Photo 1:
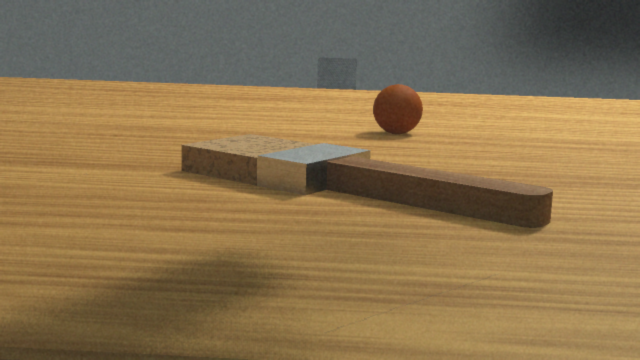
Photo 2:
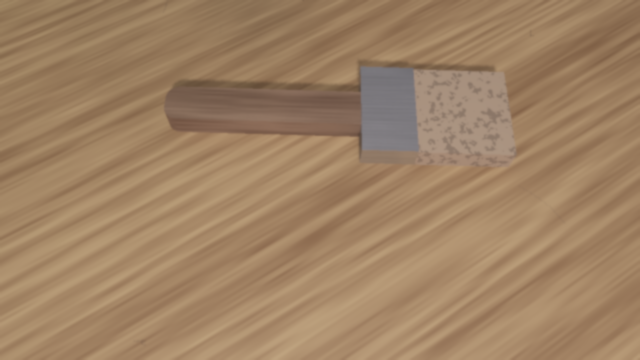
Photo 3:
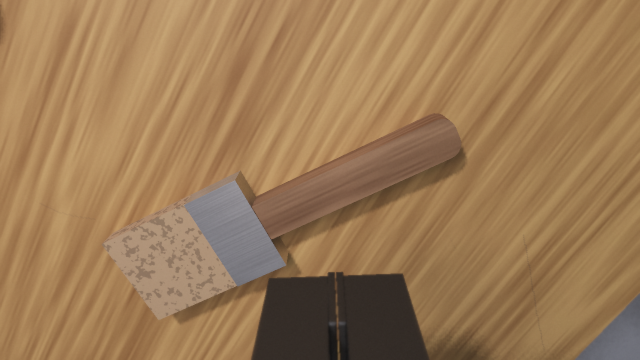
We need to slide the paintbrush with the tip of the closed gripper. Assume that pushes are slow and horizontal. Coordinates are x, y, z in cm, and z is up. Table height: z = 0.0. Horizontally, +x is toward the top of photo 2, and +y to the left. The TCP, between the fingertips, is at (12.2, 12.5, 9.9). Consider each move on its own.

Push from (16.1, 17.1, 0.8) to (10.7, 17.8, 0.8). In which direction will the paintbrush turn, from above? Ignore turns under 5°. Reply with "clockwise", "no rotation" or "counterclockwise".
counterclockwise

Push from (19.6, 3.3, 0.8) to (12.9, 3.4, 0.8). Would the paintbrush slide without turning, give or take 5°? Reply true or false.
false

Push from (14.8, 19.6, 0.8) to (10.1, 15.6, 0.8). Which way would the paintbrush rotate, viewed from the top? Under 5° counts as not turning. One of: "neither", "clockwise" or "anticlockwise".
anticlockwise

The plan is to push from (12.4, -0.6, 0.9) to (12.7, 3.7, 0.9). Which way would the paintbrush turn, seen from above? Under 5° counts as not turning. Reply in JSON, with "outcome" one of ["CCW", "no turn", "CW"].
{"outcome": "no turn"}

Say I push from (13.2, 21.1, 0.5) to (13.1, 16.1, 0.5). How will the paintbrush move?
It slides along with almost no turn.

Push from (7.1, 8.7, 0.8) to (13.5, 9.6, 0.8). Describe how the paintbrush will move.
It slides, and turns clockwise by about 20° (seen from above).

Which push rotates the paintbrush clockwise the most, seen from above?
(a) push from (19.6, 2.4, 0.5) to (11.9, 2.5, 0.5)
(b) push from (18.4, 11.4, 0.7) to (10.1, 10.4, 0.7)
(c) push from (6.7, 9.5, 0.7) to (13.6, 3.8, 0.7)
(a)

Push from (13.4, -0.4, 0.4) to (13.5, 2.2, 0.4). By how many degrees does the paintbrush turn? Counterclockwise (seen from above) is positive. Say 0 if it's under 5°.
0
